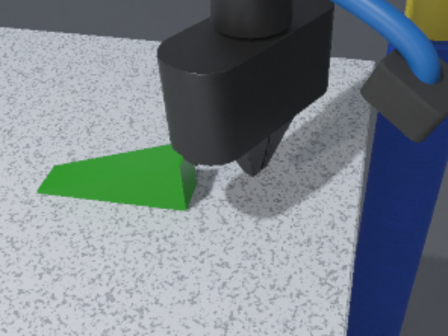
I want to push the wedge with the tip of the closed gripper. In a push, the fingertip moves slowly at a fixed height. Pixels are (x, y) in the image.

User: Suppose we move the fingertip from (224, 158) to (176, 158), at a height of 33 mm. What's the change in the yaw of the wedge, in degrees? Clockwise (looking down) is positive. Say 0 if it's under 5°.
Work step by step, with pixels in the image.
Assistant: In the image, it goes mostly left.
The center of mass is at (135, 177). Projected to the push's height, it's at (131, 157).
The push's line passes through the center of mass.
Pushing left, through the center of mass, slides it with almost no turn.
Answer: 0
